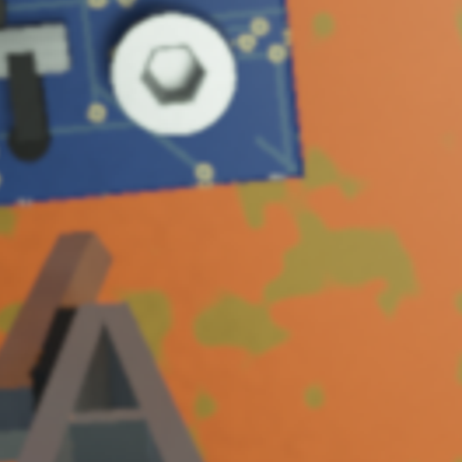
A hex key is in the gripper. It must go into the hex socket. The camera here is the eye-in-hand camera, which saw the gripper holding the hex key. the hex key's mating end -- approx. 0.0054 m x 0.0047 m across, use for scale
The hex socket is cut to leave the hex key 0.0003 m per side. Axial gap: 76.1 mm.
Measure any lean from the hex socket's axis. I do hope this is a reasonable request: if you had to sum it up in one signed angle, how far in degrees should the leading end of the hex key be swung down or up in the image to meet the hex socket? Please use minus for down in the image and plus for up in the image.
+3°
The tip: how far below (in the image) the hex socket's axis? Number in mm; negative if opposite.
0
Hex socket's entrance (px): (173,75)
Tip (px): (79,259)
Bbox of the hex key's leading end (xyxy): [47, 229, 112, 289]
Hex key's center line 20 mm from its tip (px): (53,318)
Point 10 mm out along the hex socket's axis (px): (168,93)
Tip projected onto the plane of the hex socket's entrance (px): (145,76)
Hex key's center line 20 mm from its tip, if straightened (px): (54,331)
